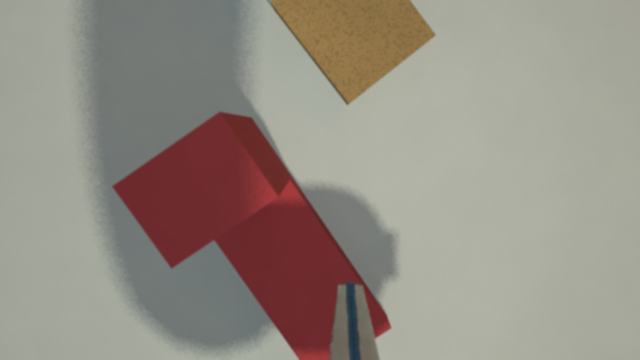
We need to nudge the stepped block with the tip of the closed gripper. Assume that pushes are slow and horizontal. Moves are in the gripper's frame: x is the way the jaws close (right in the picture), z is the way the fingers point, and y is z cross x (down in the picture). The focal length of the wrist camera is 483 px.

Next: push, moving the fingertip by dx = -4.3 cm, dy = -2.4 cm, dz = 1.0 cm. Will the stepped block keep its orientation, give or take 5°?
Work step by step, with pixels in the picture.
The push goes from (349, 295) to (210, 209).
In the picture, it goes mostly left.
The center of mass is at (251, 218). Projected to the push's height, it's at (241, 230).
The push's line passes through the center of mass.
Pushing left, through the center of mass, slides it with almost no turn.
Answer: Yes

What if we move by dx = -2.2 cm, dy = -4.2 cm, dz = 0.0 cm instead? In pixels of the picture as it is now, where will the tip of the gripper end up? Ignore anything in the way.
(274, 176)
